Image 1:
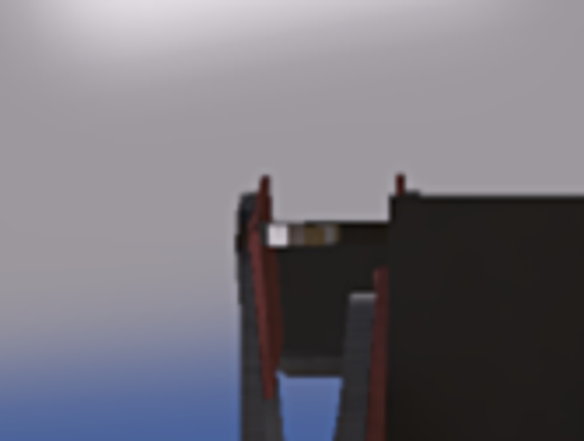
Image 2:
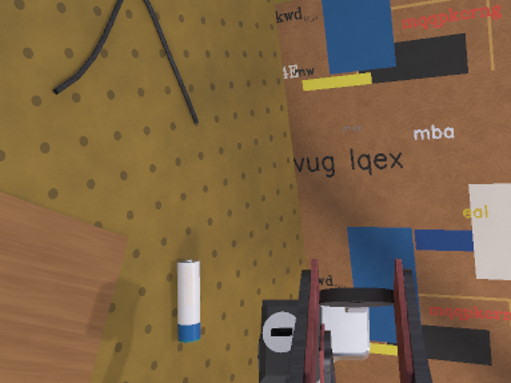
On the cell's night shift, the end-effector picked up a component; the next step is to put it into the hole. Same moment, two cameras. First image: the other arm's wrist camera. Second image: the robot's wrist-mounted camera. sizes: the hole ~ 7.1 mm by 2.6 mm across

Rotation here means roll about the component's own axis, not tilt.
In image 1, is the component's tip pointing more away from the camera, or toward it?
Toward
